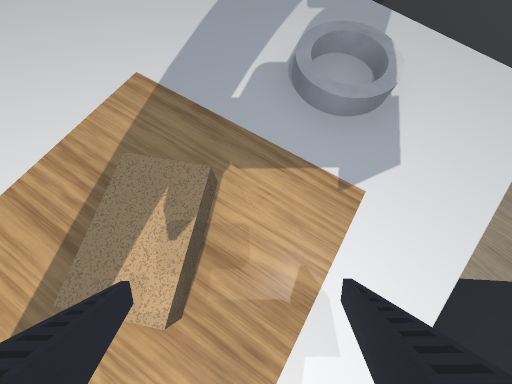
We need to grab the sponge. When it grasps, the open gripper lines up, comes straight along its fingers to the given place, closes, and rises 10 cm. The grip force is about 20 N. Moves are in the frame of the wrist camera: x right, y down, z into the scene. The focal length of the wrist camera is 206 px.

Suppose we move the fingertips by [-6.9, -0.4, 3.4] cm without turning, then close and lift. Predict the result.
It's held firmly, and lifts cleanly.

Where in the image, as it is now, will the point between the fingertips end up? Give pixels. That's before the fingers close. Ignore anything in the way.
[138, 260]
